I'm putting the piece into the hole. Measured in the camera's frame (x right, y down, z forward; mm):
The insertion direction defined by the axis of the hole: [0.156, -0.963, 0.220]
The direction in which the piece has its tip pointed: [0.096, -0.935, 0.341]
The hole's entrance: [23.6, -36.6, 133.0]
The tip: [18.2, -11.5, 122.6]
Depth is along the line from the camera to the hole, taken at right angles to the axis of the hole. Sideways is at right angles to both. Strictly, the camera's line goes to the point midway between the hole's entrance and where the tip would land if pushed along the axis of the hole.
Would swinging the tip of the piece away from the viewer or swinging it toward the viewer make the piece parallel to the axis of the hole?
toward

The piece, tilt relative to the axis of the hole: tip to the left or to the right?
left

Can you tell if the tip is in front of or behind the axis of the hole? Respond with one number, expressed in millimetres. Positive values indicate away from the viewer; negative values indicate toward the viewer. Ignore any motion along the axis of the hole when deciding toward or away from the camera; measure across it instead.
-5
